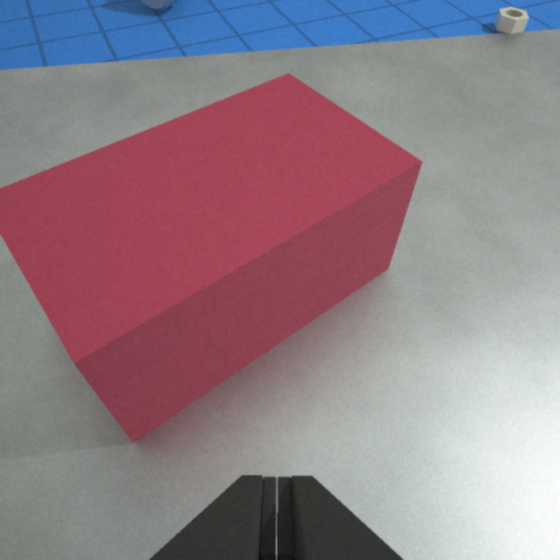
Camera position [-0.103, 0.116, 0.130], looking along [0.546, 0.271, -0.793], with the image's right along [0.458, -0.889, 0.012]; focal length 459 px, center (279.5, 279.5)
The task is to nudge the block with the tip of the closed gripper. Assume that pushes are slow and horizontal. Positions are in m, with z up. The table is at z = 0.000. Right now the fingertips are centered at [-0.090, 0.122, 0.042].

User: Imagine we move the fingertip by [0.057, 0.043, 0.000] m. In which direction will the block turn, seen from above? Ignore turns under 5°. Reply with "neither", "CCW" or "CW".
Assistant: neither

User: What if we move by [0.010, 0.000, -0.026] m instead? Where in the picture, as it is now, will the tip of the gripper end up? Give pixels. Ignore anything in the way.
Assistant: [296, 502]
